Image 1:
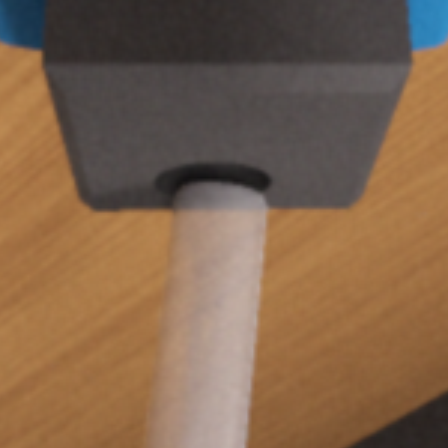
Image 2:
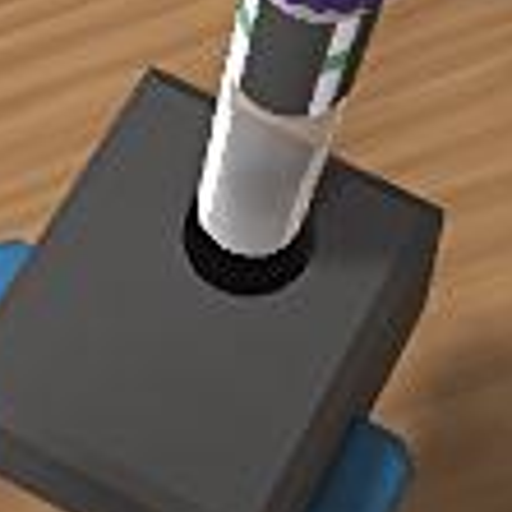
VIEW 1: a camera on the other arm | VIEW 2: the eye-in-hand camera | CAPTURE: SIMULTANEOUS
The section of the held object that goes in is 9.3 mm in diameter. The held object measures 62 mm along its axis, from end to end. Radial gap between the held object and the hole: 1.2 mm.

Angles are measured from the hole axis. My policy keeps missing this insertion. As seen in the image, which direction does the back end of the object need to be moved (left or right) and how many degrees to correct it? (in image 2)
Left, 7 degrees

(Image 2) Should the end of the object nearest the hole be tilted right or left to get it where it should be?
right

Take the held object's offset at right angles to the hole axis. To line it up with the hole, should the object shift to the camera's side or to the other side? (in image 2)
the camera's side

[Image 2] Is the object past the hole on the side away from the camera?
Yes
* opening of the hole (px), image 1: (212, 182)
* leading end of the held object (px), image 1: (221, 194)
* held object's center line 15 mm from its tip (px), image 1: (204, 347)
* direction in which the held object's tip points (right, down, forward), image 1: [0.07, -0.91, 0.41]
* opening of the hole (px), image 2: (250, 232)
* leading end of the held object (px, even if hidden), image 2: (250, 208)
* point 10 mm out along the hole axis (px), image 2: (247, 189)
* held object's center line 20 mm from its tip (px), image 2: (277, 116)
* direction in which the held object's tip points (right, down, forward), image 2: [-0.18, 0.50, 0.85]
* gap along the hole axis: 0.1 cm
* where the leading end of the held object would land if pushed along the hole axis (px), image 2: (250, 211)
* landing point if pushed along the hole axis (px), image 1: (221, 188)

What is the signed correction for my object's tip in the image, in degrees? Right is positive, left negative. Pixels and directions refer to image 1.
-6°

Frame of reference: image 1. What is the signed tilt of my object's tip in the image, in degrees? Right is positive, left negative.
6°

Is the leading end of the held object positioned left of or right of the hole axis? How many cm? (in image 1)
0.1 cm right

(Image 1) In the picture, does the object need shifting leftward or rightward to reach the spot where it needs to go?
It needs shifting leftward.
